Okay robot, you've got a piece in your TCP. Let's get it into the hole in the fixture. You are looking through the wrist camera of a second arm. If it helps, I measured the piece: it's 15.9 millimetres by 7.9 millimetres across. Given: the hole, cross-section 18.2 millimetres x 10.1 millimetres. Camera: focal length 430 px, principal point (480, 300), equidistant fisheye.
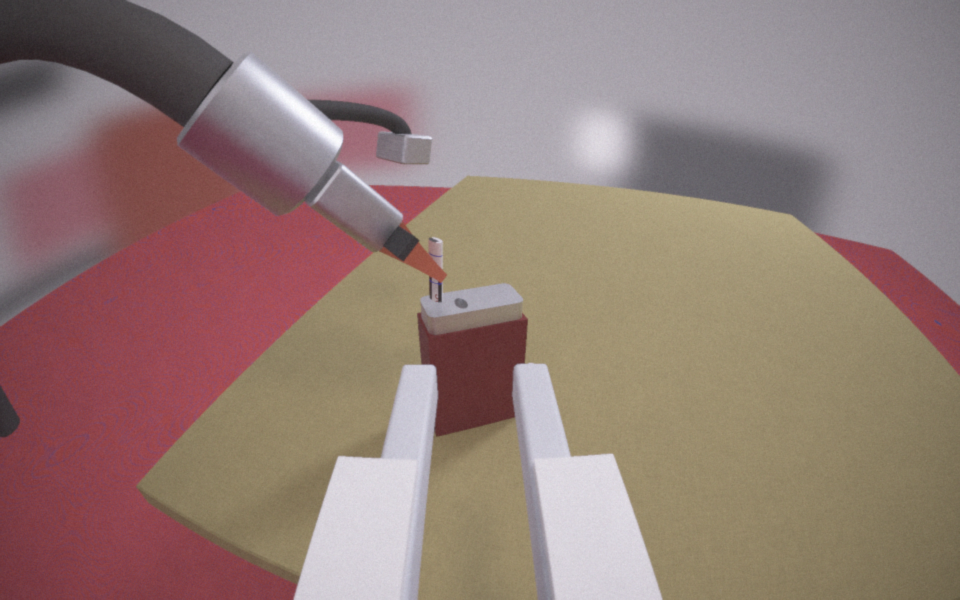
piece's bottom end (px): (435, 298)
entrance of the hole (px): (461, 303)
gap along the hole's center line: 0.0078 m
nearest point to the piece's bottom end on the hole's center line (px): (460, 294)
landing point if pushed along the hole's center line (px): (436, 307)
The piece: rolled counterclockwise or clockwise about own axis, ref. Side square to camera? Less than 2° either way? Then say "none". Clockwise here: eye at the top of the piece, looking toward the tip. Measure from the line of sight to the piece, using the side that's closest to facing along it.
counterclockwise
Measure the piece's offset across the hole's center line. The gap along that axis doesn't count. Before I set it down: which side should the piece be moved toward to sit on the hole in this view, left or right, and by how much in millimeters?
Right, 20.0 millimeters
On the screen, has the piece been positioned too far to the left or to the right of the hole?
It has been positioned too far to the left.
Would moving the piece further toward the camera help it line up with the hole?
No
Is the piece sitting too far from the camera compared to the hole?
No
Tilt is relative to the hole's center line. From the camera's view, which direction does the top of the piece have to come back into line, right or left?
Left
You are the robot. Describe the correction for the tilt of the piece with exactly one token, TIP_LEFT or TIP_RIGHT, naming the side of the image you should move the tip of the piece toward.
TIP_RIGHT
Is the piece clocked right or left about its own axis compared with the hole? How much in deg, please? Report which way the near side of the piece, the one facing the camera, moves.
right, 15°
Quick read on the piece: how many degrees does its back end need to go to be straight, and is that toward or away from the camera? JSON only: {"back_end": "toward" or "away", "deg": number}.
{"back_end": "toward", "deg": 4}
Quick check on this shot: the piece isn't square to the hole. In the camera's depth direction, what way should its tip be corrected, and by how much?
Away from the camera, 4°
